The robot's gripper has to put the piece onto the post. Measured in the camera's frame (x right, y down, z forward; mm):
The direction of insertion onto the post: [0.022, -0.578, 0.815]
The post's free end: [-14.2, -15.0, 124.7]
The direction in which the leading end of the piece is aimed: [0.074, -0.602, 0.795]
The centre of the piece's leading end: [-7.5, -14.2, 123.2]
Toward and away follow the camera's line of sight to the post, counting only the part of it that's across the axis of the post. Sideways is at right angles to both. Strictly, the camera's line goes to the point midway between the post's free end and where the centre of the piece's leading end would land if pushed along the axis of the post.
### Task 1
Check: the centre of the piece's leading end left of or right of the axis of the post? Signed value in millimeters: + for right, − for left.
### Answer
+6

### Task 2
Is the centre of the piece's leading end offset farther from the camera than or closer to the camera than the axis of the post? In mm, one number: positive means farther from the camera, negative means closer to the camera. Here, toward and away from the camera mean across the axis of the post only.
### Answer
-2

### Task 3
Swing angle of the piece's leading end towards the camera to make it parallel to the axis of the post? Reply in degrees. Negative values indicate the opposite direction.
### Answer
-2.4

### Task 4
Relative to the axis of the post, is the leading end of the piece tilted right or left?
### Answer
Right
